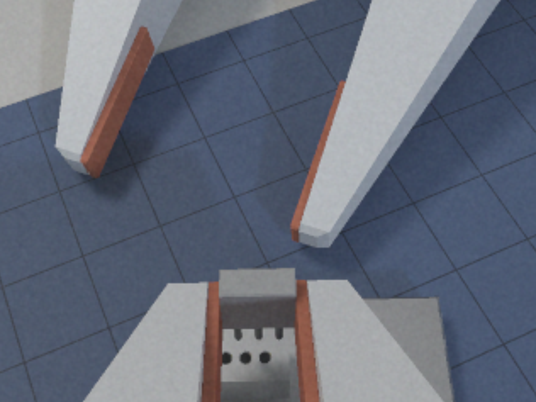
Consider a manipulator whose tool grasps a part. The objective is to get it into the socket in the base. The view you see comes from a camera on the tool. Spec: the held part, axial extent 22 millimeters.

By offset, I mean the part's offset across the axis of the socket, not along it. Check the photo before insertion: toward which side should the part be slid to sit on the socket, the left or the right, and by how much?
The left, 2.5 mm

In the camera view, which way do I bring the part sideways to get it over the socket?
To the left

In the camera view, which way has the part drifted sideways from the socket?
To the right

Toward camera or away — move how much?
0.7 mm toward the camera.

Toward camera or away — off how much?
0.7 mm away from the camera.

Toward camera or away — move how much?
0.7 mm toward the camera.
